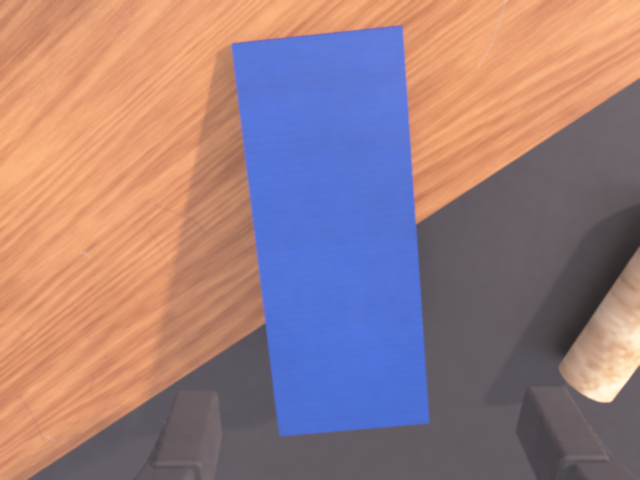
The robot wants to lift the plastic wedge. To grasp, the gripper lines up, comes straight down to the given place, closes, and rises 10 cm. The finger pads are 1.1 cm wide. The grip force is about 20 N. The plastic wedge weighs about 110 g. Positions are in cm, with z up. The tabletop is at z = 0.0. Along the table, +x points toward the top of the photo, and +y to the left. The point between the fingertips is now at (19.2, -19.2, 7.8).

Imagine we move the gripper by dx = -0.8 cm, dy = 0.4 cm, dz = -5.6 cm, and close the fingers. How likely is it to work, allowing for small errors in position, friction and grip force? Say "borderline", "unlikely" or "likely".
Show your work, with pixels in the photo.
Open fingertips: (233, 302) and (439, 301)
Their height above the table: 2.2 cm
Way in: clear.
The fingers overlap it by 0.7 cm from their tips.
Width at the pads: 4.9 cm
Once gripped, the pads press on it about 5° from head-on.
Weight: about 110 g
Center of mass: (339, 280), 0.3 cm horizontally from the middle of where it's gripped
The pads can hold that.
Answer: likely

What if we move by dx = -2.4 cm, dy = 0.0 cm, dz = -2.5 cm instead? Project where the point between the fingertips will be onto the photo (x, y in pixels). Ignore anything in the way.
(357, 410)

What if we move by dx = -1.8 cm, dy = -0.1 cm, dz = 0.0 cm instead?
(371, 468)

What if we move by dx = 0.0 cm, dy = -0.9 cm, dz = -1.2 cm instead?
(403, 373)

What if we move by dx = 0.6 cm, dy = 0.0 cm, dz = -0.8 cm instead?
(368, 366)

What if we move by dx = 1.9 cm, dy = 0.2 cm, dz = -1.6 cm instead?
(360, 298)

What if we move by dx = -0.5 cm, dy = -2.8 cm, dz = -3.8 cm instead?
(451, 327)

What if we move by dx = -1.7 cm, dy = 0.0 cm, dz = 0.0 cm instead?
(367, 465)
